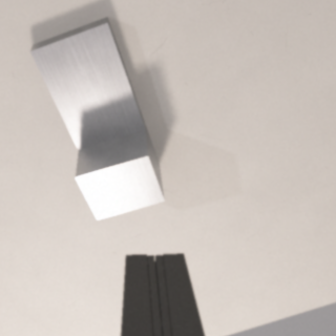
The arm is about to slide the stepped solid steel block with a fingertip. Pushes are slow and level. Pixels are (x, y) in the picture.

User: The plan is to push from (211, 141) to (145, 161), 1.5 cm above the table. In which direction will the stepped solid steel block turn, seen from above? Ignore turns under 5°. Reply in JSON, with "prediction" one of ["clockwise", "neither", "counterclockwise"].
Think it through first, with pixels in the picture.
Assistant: In the picture, it goes mostly left.
The center of mass is at (111, 145).
The push's line passes below the center of mass.
Pushing left, below the center of mass, turns it clockwise.
Answer: {"prediction": "clockwise"}
